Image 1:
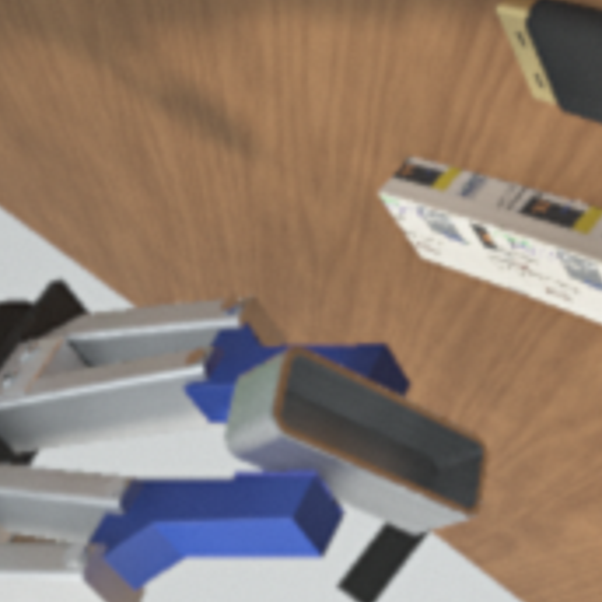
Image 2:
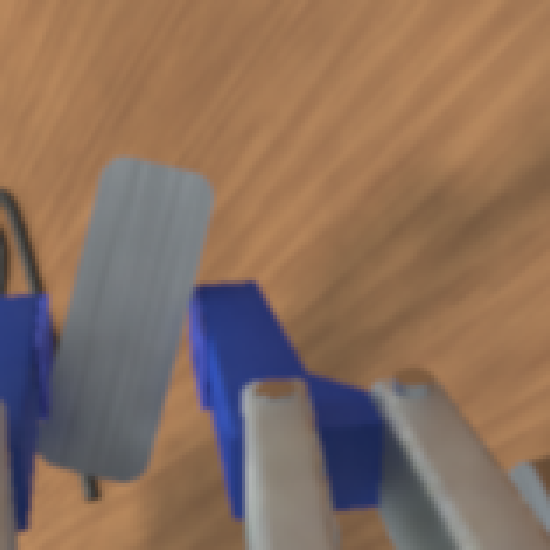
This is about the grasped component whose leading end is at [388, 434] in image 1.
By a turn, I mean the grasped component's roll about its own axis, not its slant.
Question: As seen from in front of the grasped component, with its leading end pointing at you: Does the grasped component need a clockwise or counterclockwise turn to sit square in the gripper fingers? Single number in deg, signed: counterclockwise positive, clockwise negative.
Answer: -17

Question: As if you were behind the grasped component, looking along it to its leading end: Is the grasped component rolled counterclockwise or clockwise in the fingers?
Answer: Clockwise
